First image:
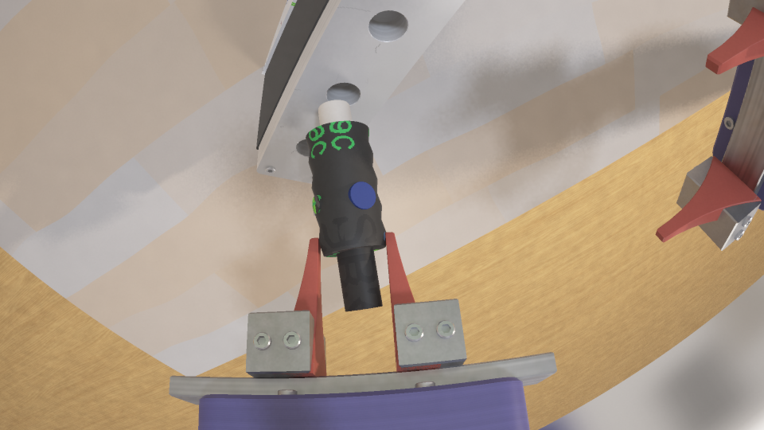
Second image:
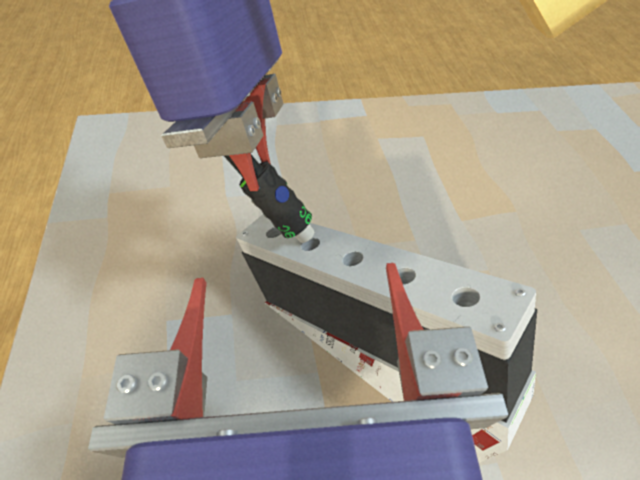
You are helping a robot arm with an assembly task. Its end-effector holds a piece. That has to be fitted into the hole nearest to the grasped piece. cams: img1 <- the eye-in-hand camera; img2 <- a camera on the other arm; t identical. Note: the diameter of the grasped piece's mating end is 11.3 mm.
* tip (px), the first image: x=333, y=107
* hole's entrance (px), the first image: x=343, y=95
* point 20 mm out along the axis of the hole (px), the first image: x=345, y=138
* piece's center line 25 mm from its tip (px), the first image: x=343, y=173
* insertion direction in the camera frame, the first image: [-0.09, -0.88, 0.47]
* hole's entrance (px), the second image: x=310, y=244
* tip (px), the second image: x=307, y=236
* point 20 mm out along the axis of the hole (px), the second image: x=300, y=218
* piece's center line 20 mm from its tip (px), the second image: x=287, y=213
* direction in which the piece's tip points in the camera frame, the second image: [0.54, 0.64, 0.55]
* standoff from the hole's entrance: 3.6 mm
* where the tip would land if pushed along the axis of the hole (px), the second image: x=308, y=240
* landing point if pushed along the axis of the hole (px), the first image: x=333, y=99
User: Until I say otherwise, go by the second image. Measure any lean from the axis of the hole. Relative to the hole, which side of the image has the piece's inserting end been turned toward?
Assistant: Right
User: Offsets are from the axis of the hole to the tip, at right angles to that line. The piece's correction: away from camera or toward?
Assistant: Toward the camera.
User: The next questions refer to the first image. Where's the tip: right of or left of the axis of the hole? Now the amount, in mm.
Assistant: 3.5 mm left
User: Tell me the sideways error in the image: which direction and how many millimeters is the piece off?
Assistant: Left, 3.5 mm
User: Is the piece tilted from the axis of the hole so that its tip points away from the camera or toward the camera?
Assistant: toward
